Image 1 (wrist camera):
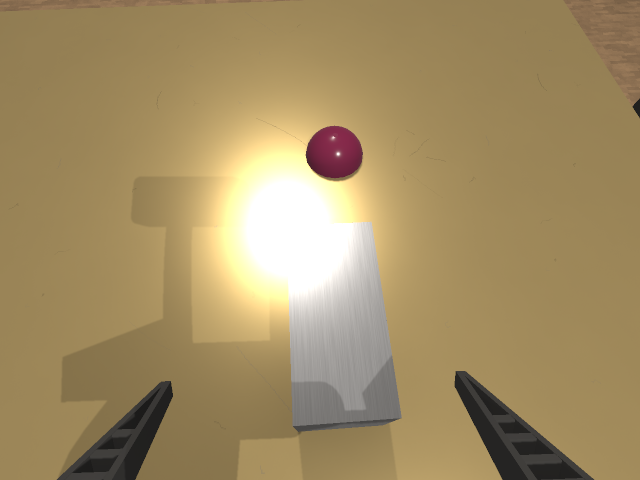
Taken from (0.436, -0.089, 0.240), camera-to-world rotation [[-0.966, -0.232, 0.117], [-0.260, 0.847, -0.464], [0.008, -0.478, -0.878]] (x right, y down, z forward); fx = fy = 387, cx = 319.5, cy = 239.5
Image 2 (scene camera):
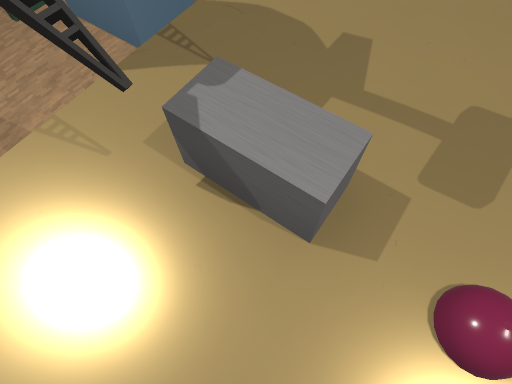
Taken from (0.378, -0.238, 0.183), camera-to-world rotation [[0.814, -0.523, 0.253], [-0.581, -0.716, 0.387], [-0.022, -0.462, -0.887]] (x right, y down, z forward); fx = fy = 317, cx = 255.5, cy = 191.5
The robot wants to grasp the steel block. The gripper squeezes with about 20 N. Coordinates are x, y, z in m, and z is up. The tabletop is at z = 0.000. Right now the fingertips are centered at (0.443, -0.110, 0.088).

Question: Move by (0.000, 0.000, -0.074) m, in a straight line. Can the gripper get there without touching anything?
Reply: Yes.
